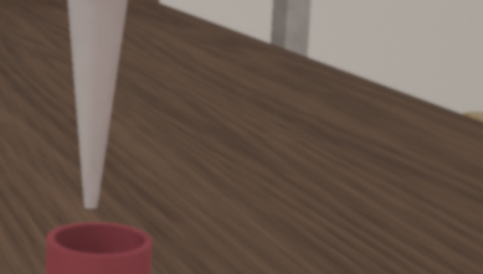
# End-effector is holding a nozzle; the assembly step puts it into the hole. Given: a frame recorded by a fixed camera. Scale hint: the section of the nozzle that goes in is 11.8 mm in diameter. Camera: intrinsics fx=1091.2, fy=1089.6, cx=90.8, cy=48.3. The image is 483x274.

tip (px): [90, 206]
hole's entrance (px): [99, 238]
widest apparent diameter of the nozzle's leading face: 13 px
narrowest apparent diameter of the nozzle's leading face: 4 px
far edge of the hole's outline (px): [99, 224]
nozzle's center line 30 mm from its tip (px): [96, 45]
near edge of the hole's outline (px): [99, 254]
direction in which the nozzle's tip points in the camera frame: [-0.03, 0.99, 0.15]
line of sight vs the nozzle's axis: 73°
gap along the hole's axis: 6 mm
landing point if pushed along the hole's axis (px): [89, 238]
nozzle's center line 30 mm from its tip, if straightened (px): [96, 45]
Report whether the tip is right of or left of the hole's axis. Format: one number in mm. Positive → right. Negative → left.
-2
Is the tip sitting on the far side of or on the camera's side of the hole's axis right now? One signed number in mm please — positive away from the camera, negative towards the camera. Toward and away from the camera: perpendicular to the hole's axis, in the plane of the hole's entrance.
0
